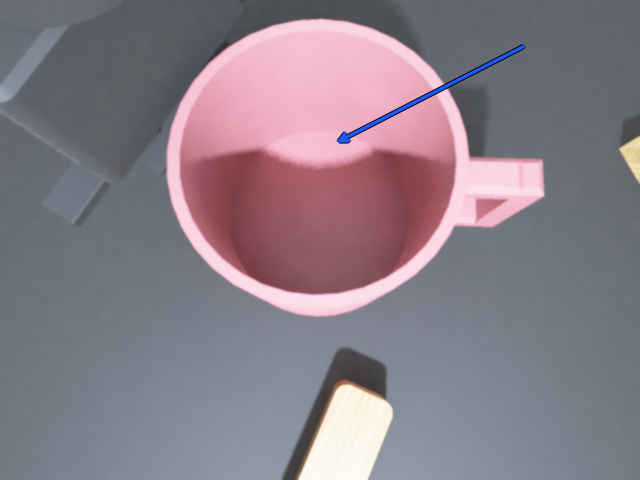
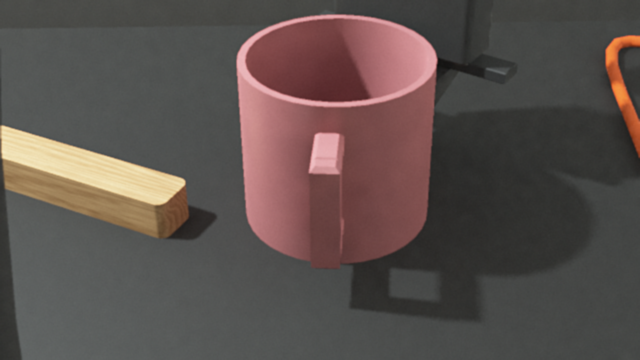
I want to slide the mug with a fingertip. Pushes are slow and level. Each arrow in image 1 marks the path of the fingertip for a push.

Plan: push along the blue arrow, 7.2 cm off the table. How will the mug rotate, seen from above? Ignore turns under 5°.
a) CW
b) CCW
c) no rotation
b
